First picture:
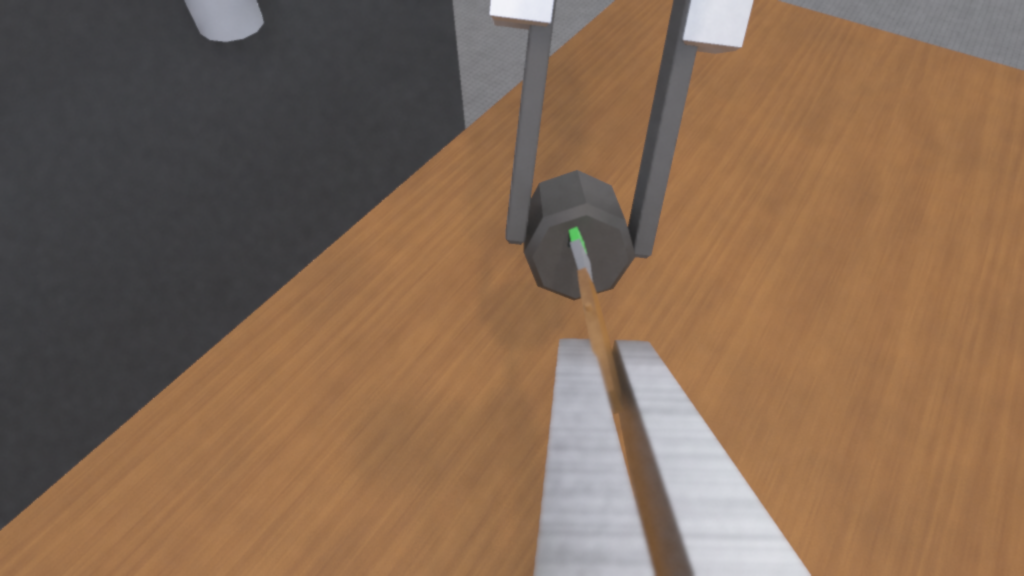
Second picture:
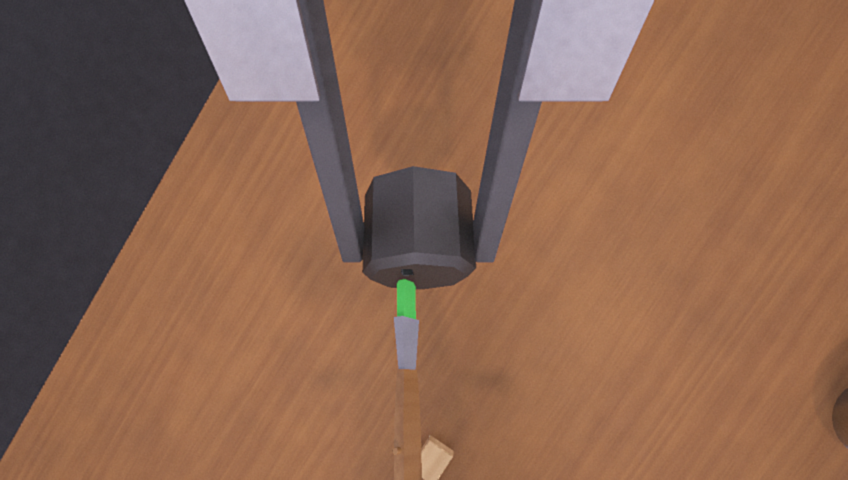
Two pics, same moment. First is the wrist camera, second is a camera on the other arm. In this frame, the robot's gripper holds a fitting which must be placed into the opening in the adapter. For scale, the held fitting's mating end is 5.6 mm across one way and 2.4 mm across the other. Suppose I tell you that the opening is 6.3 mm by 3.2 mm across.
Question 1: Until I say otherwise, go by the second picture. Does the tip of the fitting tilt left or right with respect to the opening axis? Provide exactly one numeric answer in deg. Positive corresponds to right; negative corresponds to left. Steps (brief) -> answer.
Tip at (406, 281)
30 mm back along its center line: (407, 398)
If it were straight, that would be at (407, 398)
The difference has a component of 0.4 px right
At about 4.0 px/mm, that's 0.4 / 4.0 = 0.1 mm
Its back end leans asin(0.1 / 30) = 0° that way
Final answer: 0
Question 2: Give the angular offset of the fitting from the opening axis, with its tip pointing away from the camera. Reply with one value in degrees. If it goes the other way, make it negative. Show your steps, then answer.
If it were straight, the fitting would be seen about 75° from end-on
It's seen about 75° from end-on
Its back end leans 75 - 75 = 0°
Final answer: 0
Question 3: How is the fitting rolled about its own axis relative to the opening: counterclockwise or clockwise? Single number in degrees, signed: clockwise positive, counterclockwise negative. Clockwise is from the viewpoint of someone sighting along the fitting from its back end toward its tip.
-28
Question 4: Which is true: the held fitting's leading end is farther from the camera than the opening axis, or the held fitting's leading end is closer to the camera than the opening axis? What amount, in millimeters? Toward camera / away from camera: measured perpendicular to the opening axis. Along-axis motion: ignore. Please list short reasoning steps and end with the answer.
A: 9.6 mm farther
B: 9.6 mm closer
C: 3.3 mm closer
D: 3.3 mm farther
The second picture: tip at (406, 281), opening at (407, 272)
The first picture: tip at (576, 234), opening at (573, 238)
Let g be the gap along the axis, d the offset away from the second picture's camera, and s the offset to the right in the second picture
s ≈ -0.3 mm
In the second picture it looks 2.6 mm out along the axis: 0.96 g + 0.27 d = 2.6
In the first picture it looks -1.0 mm out along the axis: 0.49 g + 0.81 d + 0.32 s = -1.0
Solving: g = 3.6 mm, d = -3.3 mm
Final answer: C
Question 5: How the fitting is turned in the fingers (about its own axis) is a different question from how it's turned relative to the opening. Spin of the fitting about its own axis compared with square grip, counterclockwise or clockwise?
Counterclockwise
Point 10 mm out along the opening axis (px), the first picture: (577, 255)
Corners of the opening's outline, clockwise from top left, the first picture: (569, 228), (580, 229), (577, 247), (567, 247)
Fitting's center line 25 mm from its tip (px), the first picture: (586, 282)
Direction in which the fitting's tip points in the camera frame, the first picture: [0.00, -0.56, 0.83]
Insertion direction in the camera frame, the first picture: [0.00, -0.56, 0.83]
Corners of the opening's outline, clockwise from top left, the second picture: (400, 269), (411, 268), (413, 274), (402, 275)
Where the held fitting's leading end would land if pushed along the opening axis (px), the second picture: (406, 269)
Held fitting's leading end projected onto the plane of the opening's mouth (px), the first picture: (574, 228)
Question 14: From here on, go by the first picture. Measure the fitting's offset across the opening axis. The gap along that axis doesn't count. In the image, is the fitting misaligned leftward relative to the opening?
No
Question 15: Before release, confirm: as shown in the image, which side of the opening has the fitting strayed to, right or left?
Right
